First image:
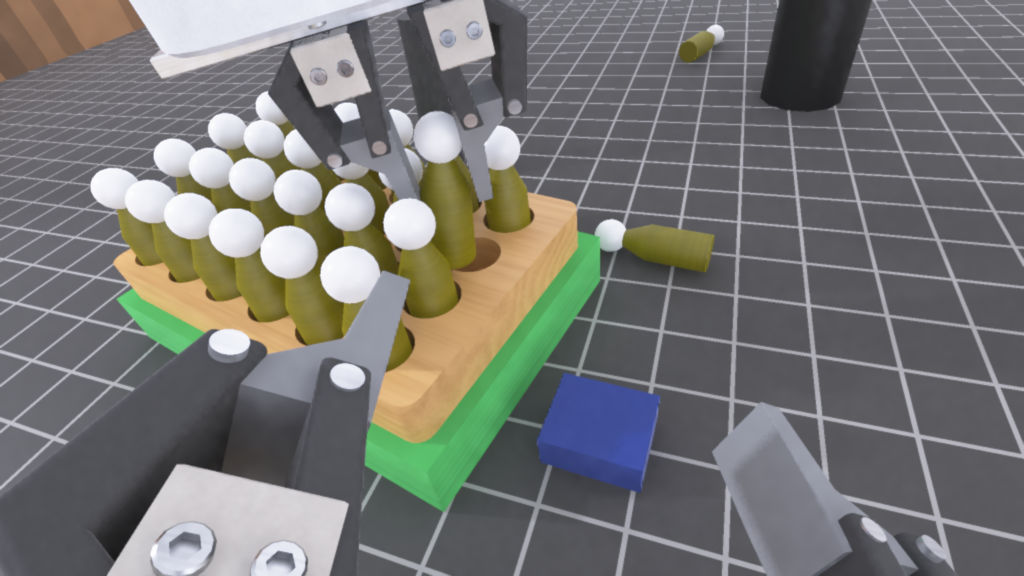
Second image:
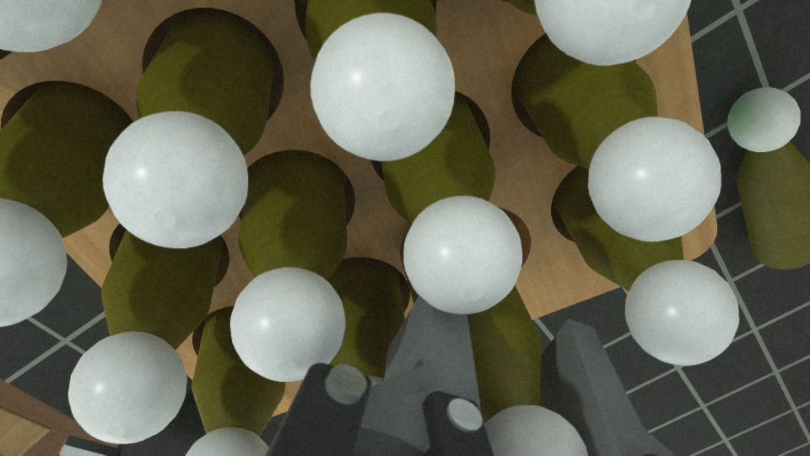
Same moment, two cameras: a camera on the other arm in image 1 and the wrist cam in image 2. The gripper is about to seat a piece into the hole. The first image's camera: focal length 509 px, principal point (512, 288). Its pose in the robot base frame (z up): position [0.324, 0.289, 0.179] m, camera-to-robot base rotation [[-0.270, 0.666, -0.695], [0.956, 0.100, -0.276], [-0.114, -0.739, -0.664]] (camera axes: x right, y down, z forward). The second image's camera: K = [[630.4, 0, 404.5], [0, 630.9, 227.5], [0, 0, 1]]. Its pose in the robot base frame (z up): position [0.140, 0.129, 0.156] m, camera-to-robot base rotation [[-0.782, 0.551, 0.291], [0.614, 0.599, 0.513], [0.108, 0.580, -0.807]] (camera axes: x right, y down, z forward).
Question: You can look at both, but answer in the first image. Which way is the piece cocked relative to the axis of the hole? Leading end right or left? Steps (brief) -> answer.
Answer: Leading end at (452, 255)
50 mm back along its center line: (439, 142)
If it were straight, that would be at (425, 144)
The difference has a component of 13.7 px right
At about 2.85 px/mm, that's 13.7 / 2.85 = 4.8 mm
Its tail end leans asin(4.8 / 50) = 6° that way, so its leading end points left
Answer: left

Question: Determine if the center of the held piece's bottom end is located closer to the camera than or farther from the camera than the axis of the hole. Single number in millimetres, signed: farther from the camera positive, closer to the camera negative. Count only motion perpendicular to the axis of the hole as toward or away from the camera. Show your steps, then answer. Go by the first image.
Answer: The first image: leading end at (452, 255), hole at (473, 254)
The second image: leading end at (444, 245), hole at (478, 250)
Let g be the gap along the axis, d the offset away from the first image's camera, and s the offset to the right in the first image
s ≈ -8.4 mm
In the first image it looks 1.1 mm out along the axis: 0.8 g + 0.6 d + 0.01 s = 1.1
In the second image it looks -3.3 mm out along the axis: 0.64 g - 0.57 d + 0.52 s = -3.3
Solving: g = 1.6 mm, d = -0.1 mm
Answer: -0.1

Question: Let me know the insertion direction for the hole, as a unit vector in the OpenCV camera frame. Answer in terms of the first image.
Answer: [0.11, 0.74, 0.66]

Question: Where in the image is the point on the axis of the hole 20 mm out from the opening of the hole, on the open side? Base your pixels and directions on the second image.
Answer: (499, 314)

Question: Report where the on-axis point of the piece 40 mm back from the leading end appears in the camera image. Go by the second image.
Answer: (504, 400)

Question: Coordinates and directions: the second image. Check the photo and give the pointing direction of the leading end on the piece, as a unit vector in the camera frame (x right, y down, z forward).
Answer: [-0.19, -0.61, 0.77]

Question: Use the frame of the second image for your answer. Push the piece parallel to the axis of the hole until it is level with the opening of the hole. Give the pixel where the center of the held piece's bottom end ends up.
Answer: (443, 240)

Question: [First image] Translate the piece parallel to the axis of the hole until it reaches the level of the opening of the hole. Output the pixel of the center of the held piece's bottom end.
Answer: (453, 258)

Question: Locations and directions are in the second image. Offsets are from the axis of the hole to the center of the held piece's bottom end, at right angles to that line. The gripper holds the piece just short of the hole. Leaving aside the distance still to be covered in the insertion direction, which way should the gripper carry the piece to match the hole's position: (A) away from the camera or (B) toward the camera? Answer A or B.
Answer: A

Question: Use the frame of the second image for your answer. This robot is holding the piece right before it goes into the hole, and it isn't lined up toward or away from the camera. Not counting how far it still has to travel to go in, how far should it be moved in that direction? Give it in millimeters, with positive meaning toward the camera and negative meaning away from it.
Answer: -5.4 mm
